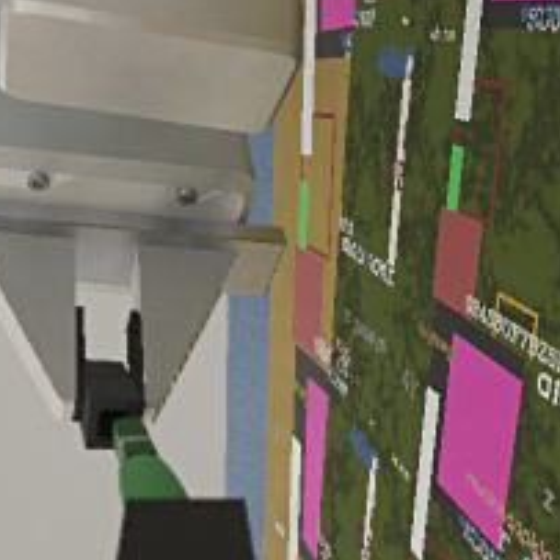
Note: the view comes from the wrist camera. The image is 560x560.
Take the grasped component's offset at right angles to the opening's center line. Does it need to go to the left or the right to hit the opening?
left
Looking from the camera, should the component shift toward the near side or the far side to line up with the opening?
Near side
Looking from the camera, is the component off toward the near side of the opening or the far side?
Far side
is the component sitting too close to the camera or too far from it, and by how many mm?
too far from the camera, 1 mm
